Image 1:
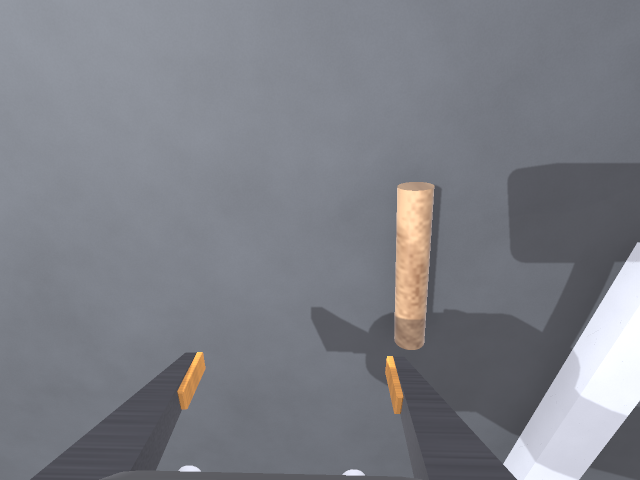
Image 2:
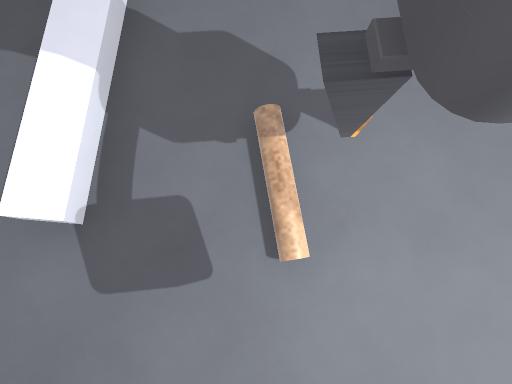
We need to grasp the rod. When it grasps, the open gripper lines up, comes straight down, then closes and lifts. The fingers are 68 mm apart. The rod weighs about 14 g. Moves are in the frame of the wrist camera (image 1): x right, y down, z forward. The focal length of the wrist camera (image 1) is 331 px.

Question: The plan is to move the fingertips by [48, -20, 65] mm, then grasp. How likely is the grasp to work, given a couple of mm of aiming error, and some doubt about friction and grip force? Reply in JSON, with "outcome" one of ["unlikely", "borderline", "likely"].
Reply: {"outcome": "likely"}

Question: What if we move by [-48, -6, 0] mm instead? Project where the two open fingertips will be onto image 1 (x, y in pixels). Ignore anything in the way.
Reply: [76, 343] and [256, 347]

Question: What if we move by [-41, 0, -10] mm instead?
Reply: [75, 370] and [271, 374]
